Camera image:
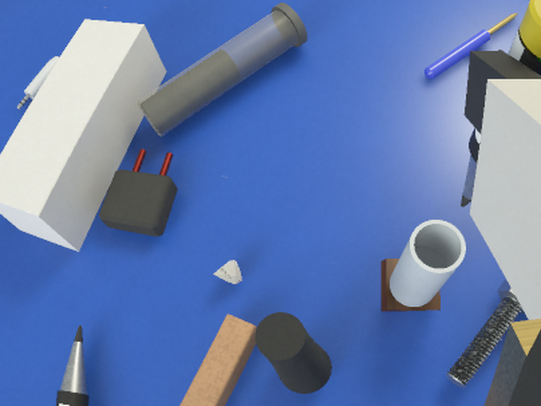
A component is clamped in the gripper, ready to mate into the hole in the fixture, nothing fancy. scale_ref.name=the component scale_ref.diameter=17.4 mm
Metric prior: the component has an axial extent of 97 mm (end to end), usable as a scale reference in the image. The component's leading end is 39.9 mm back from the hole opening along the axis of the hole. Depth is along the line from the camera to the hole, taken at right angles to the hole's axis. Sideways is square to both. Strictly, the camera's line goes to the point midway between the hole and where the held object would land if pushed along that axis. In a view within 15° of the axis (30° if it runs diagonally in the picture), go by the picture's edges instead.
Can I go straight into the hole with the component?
Yes. It's lined up and straight, so guide it straight in.
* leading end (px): (462, 205)
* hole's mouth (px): (438, 245)
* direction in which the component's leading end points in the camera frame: [0.00, 0.62, 0.78]
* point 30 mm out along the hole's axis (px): (456, 216)
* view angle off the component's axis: 31°
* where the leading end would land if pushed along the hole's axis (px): (437, 245)
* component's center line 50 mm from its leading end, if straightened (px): (506, 128)
